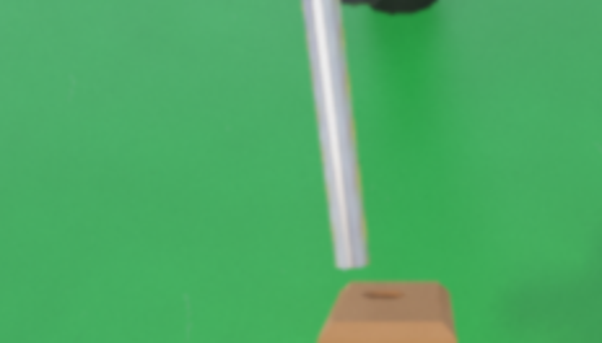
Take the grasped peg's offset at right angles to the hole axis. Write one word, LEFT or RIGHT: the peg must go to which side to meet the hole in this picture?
RIGHT

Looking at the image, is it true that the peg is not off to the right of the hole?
Yes

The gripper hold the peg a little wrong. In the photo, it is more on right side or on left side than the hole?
Left side

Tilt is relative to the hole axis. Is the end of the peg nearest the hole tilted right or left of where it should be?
right

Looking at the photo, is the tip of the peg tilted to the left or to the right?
To the right.

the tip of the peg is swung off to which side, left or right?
right
